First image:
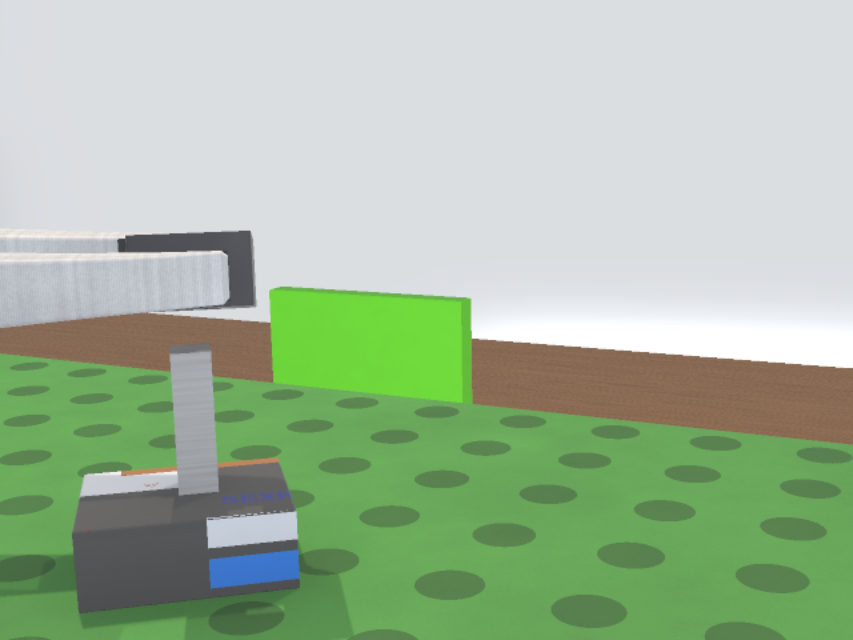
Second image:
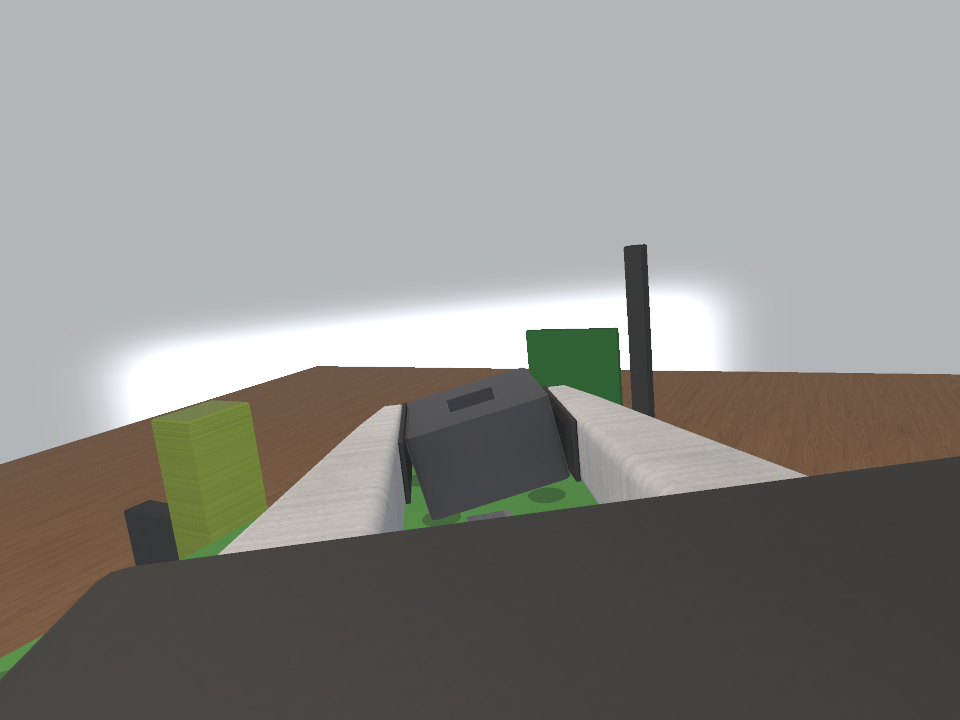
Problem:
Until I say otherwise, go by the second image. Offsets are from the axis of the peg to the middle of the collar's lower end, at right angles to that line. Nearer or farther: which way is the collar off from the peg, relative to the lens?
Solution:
Farther

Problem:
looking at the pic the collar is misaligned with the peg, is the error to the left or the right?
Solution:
to the right

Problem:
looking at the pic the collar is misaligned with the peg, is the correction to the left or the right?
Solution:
to the left

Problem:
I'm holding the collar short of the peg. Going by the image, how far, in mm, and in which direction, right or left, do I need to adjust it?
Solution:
1.5 mm, left

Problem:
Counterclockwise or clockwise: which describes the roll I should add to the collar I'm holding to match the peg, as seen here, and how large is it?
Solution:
Counterclockwise, 5°.

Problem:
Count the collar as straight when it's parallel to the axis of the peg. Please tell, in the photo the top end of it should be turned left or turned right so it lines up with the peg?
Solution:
right

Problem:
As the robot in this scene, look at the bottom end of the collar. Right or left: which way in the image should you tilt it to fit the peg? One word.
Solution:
left

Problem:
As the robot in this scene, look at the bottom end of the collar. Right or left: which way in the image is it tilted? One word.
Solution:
right
